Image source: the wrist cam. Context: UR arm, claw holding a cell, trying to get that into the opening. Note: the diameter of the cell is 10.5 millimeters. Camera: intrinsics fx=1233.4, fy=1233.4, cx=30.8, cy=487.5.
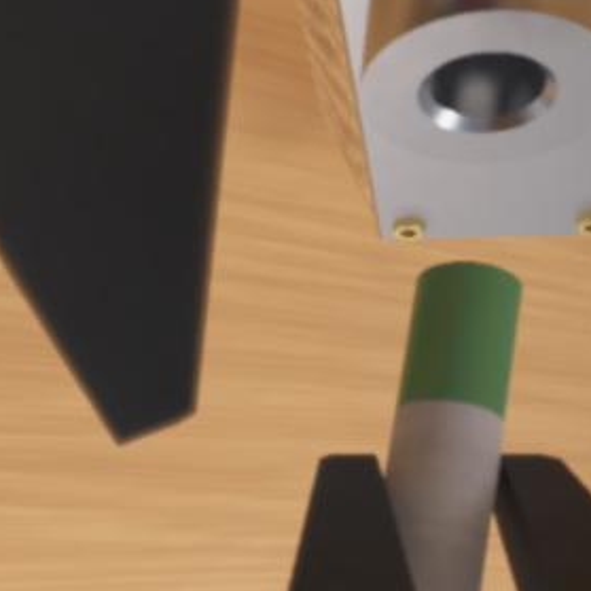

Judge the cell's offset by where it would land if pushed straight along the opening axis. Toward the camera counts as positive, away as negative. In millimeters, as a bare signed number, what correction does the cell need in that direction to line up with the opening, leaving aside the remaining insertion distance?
-1.9

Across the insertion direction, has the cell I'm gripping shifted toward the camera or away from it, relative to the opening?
It has shifted toward the camera.

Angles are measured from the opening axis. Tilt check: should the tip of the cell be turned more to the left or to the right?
left

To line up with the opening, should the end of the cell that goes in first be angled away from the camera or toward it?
away

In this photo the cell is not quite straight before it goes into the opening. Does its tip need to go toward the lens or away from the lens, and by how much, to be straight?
Away from the lens, 1.9°
